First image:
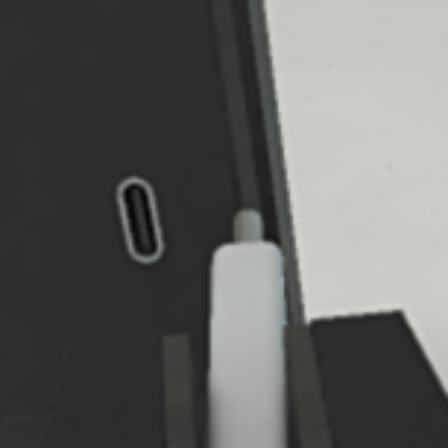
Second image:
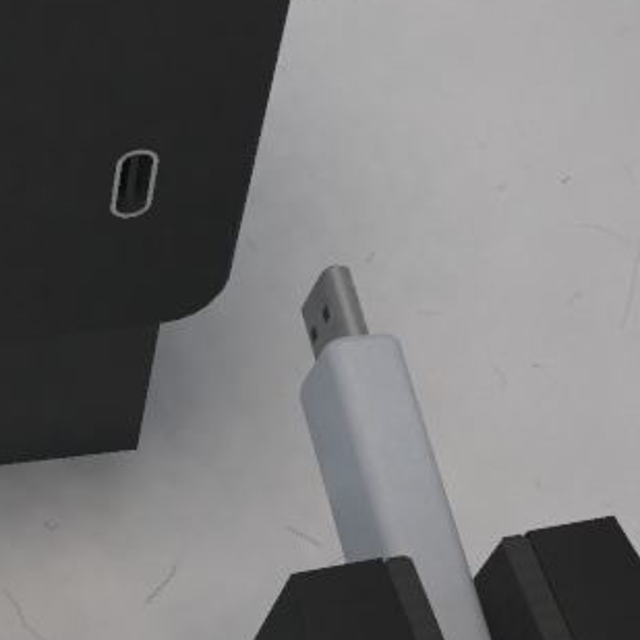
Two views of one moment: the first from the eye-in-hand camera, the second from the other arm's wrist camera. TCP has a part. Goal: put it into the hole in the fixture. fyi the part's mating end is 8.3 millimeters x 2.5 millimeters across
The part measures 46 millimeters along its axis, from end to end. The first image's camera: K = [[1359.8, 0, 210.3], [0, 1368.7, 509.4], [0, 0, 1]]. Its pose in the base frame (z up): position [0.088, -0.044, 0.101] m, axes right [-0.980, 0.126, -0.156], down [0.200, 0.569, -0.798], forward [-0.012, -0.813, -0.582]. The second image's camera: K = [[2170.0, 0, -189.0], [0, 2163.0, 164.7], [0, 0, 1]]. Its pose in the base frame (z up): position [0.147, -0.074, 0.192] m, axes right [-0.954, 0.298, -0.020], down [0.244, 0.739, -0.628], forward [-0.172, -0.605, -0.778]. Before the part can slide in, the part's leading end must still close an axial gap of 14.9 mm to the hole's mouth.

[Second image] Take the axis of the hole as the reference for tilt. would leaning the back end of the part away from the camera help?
no

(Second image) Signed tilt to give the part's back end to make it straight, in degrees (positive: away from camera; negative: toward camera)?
-8°

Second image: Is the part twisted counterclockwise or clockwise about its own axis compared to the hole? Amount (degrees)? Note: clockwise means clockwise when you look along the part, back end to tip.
4° clockwise

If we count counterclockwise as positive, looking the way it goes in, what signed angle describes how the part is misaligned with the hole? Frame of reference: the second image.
-4°
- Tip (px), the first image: (250, 246)
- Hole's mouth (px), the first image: (140, 220)
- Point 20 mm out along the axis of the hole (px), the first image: (120, 311)
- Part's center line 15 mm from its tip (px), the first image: (250, 344)
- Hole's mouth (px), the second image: (134, 183)
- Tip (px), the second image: (324, 287)
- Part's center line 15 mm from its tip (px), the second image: (373, 453)
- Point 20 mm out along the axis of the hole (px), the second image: (186, 372)
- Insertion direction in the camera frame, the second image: [-0.12, -0.77, 0.63]
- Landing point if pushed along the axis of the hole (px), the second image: (278, 150)
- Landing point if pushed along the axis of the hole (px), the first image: (254, 183)

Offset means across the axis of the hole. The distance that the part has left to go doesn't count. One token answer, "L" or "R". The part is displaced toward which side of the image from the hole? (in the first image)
R
